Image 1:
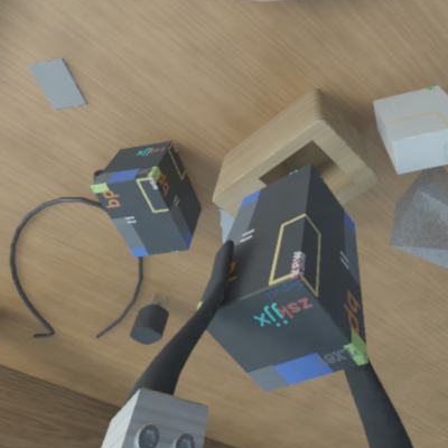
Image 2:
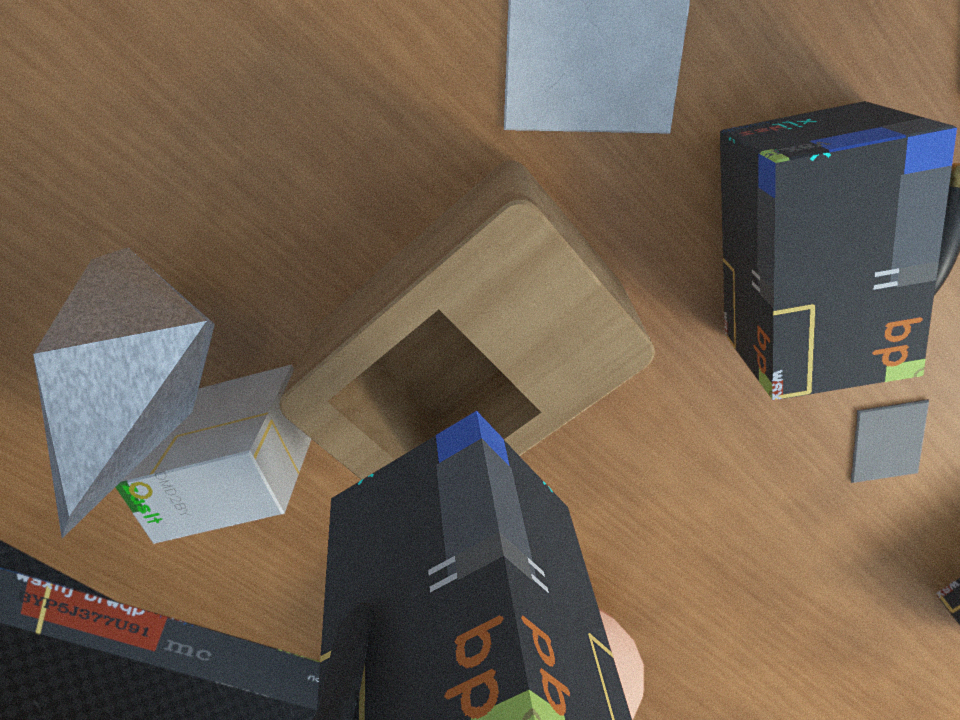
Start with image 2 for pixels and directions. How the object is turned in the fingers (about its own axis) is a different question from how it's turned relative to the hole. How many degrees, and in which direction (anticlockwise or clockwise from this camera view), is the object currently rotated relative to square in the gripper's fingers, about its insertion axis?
23°, clockwise

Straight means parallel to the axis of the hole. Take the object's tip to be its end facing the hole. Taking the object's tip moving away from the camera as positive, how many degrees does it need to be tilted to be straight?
7°

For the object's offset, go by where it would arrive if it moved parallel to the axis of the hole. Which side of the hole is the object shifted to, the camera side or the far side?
The far side, 6.7 mm.

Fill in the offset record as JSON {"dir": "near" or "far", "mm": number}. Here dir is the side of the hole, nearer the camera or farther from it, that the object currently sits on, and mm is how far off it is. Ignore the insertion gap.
{"dir": "far", "mm": 6.7}

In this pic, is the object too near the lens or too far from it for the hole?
Too far

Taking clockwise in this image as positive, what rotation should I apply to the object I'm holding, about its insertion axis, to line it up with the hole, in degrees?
-7°

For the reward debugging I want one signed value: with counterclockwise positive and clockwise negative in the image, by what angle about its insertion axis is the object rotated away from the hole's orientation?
-7°

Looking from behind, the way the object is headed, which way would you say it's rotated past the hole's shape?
Clockwise.

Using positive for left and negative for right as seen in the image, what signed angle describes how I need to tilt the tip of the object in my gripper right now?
-7°

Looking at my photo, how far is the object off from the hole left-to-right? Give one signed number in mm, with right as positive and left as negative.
+6.6 mm

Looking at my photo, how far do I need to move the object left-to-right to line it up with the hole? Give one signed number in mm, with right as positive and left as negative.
-6.6 mm

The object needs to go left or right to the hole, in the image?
Left
